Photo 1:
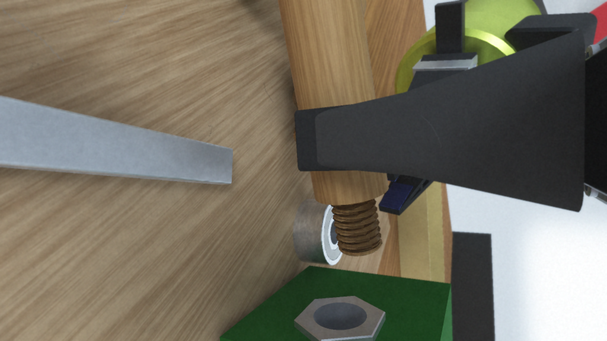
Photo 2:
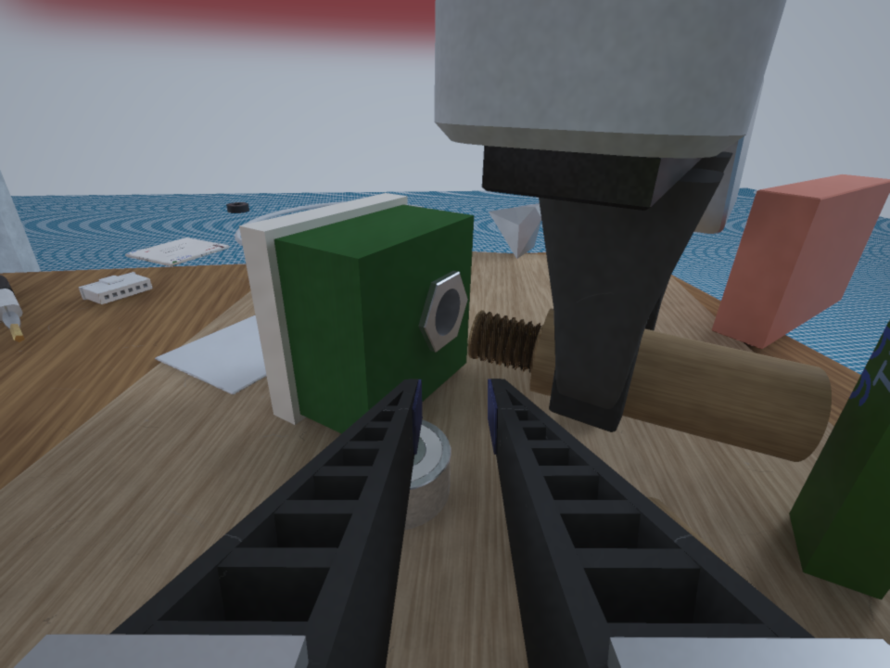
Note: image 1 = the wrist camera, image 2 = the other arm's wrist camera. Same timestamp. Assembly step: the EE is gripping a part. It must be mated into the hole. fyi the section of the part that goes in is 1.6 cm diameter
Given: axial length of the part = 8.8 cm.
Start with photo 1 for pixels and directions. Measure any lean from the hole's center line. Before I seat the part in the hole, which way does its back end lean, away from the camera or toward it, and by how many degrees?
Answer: Toward the camera, by 8 degrees.

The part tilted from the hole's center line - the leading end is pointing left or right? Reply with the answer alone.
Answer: Right

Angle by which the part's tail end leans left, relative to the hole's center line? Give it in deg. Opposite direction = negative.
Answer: 6

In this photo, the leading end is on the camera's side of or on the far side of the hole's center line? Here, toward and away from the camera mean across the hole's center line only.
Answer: Far side

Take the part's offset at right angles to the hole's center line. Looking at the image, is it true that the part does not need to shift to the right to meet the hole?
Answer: Yes

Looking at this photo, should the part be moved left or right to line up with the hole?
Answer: It should be moved left.
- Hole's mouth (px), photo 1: (339, 315)
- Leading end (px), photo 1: (360, 246)
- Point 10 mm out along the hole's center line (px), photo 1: (338, 285)
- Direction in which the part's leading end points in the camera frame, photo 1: [0.19, 0.96, 0.21]
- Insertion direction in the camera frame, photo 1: [0.06, 0.99, 0.09]
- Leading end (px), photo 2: (475, 333)
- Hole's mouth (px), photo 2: (448, 312)
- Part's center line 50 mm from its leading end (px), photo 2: (644, 375)
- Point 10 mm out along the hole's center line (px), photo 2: (472, 319)
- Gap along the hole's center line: 18.8 mm
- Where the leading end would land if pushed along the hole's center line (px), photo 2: (425, 319)
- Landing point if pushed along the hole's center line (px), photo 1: (362, 296)

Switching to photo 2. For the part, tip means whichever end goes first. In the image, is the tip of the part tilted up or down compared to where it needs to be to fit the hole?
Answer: down

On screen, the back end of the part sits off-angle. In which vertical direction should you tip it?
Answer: Down
